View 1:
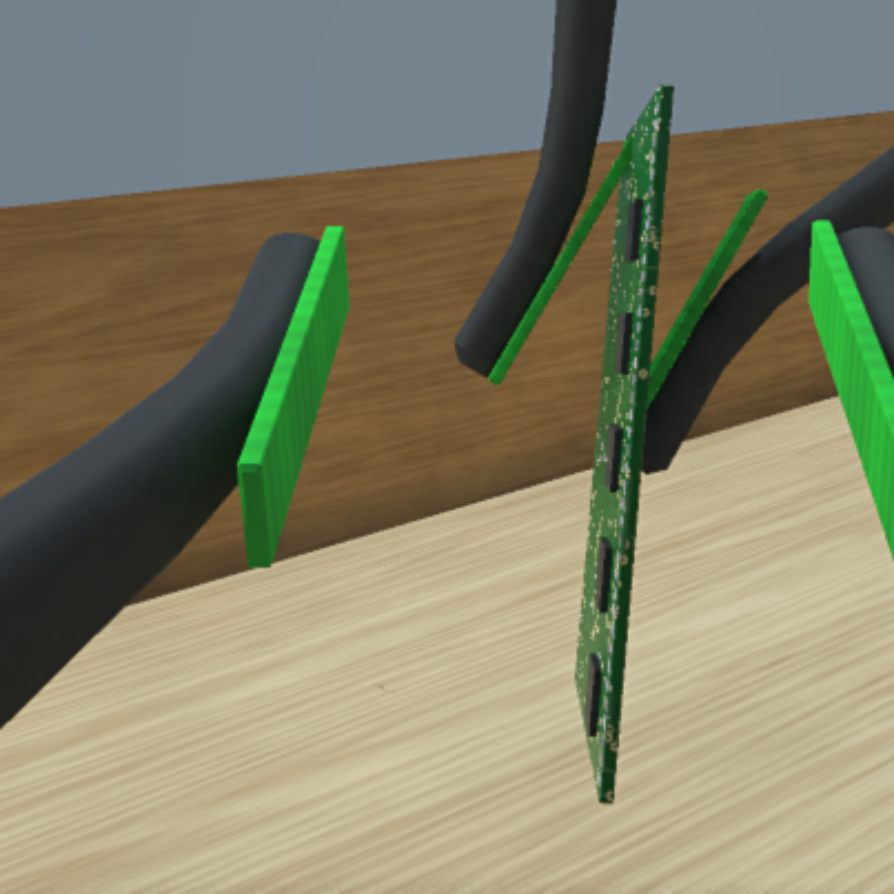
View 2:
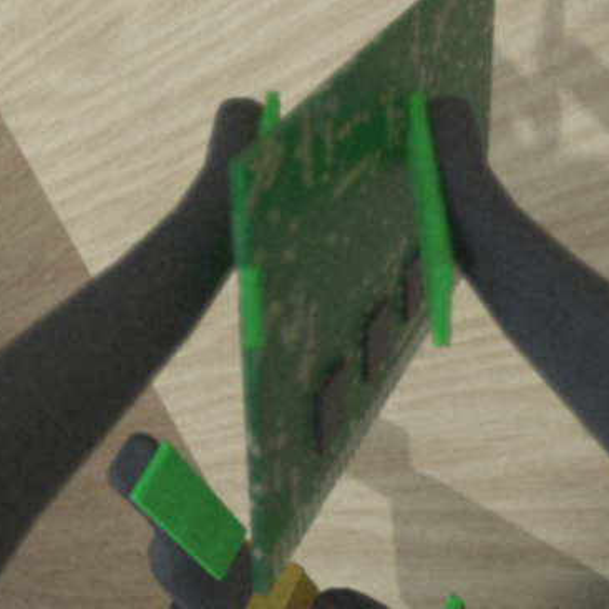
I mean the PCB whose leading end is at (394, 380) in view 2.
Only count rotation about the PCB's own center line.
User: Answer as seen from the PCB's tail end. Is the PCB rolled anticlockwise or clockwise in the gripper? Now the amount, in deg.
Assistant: clockwise, 25 degrees
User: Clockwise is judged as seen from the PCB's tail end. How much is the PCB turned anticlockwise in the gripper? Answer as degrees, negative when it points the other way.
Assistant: -25
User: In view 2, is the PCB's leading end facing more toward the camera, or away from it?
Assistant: away
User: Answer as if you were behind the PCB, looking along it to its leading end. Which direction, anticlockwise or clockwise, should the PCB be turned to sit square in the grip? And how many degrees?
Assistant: anticlockwise, 25 degrees
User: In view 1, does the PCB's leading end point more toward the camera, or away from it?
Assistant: toward
